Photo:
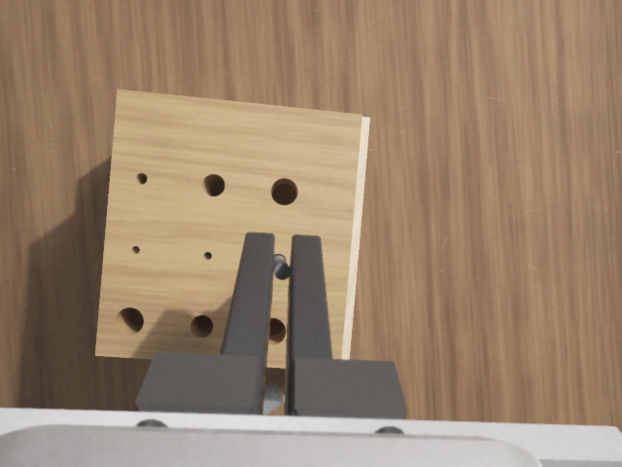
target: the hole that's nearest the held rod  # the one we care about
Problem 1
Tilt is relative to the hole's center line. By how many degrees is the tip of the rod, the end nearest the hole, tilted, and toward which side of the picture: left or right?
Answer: 2° to the left
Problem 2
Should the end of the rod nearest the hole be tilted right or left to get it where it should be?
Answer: right
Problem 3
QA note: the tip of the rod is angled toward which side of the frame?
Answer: Left
